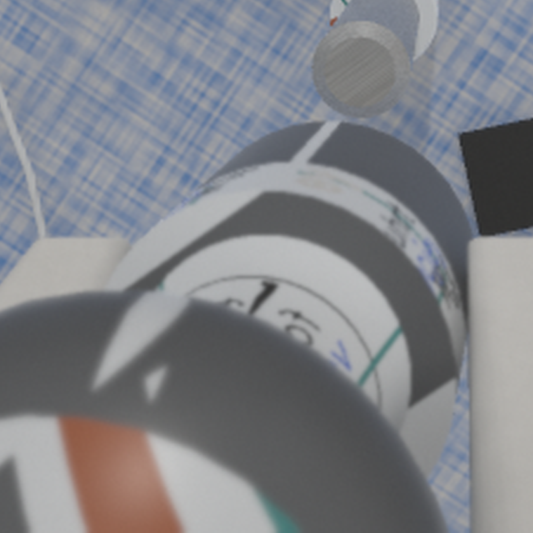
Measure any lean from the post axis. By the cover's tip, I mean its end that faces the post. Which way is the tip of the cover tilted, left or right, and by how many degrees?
Right, 5 degrees

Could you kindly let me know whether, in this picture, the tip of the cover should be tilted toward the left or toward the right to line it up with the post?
The tip should be tilted toward the left.

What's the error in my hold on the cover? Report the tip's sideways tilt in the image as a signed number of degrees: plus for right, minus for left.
5°

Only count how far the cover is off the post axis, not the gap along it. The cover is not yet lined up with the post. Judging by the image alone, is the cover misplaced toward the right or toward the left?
Toward the right

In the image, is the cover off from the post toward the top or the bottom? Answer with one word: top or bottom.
bottom

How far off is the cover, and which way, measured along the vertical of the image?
4.2 mm toward the bottom
